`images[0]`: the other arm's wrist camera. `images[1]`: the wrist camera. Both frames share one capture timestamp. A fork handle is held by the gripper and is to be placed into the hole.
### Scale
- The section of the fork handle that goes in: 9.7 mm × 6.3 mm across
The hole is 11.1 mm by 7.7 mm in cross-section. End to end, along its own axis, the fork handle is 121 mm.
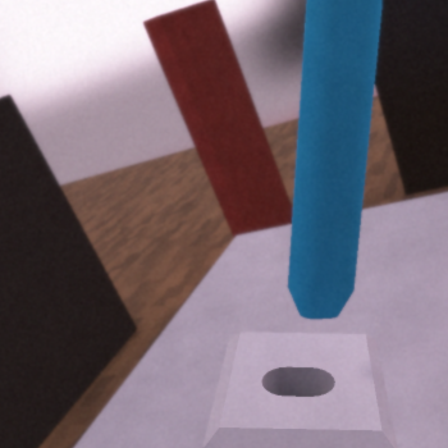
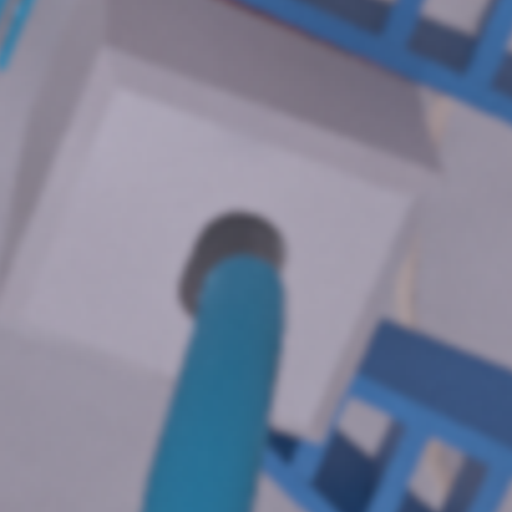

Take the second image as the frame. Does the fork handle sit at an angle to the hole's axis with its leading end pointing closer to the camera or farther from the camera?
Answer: Farther

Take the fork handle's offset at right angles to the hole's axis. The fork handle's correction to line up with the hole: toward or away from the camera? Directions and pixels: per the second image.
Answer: Away

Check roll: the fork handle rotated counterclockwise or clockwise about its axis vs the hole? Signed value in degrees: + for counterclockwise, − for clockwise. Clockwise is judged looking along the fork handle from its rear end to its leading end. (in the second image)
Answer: 19.5

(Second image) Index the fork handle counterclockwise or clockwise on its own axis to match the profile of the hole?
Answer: Clockwise

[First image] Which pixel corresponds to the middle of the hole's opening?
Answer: (298, 381)

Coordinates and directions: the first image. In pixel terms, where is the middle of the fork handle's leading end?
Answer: (319, 314)

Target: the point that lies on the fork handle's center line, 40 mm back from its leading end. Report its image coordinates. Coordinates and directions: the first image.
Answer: (343, 16)

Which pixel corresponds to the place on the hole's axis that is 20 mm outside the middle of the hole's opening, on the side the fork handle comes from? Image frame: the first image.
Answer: (299, 259)

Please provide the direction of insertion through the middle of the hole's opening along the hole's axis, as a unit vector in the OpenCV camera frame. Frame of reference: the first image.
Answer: [-0.01, 0.92, 0.40]

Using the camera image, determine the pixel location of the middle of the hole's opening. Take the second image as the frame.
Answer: (232, 272)

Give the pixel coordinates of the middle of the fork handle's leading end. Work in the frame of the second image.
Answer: (247, 300)

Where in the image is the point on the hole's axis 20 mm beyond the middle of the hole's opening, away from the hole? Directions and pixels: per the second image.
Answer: (238, 383)

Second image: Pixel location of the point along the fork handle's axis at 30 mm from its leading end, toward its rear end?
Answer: (212, 450)

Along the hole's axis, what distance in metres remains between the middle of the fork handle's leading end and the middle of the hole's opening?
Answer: 0.011 m

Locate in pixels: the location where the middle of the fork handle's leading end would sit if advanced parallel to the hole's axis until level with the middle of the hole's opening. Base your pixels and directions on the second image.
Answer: (244, 241)

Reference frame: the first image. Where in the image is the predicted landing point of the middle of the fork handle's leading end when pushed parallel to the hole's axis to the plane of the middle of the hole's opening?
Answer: (317, 381)
